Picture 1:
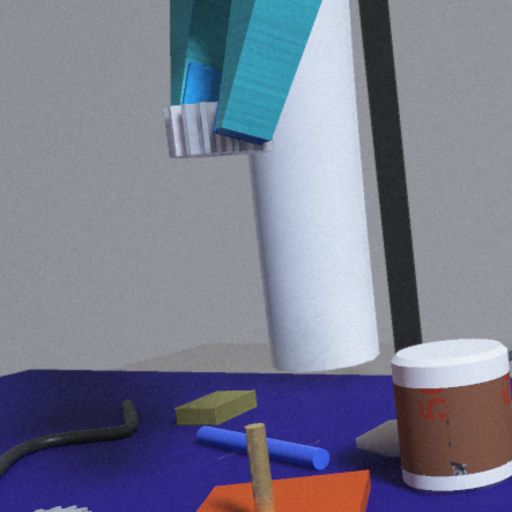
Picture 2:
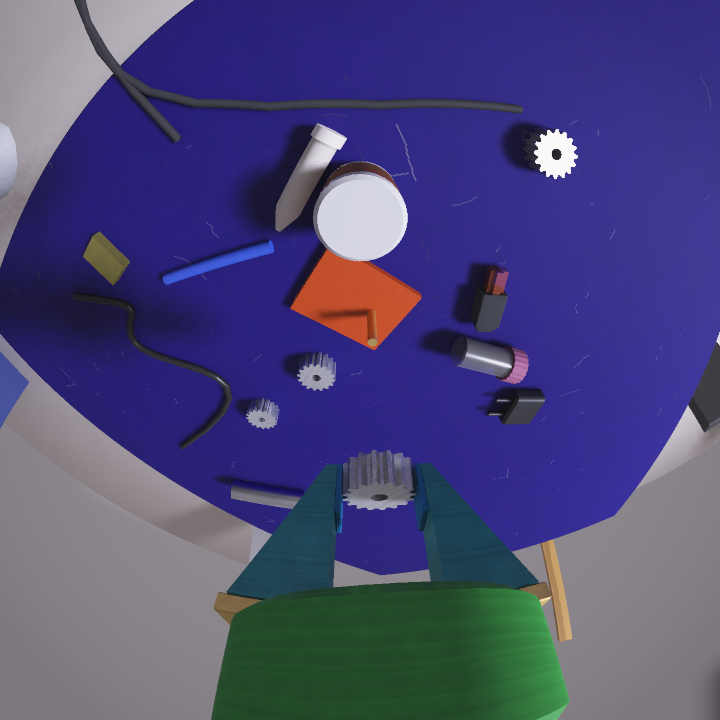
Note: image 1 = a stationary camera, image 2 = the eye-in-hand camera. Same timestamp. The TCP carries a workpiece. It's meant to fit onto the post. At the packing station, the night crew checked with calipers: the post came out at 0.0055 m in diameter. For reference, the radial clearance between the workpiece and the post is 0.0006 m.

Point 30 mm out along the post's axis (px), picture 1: (241, 320)
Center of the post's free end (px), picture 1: (254, 425)
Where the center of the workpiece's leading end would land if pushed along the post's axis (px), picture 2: (372, 341)
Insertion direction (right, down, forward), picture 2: [0.00, -0.68, 0.73]
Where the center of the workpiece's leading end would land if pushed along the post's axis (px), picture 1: (256, 425)
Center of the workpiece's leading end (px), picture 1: (222, 154)
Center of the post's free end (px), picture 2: (372, 342)
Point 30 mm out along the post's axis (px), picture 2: (374, 382)
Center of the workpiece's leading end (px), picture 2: (378, 467)
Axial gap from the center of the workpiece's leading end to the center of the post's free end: 75.6 mm
